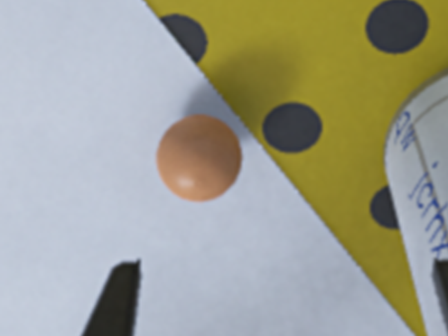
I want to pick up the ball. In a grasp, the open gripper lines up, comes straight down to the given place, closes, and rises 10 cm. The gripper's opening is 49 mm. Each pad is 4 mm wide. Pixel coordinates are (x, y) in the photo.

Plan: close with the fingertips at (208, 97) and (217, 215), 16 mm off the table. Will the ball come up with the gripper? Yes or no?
Yes
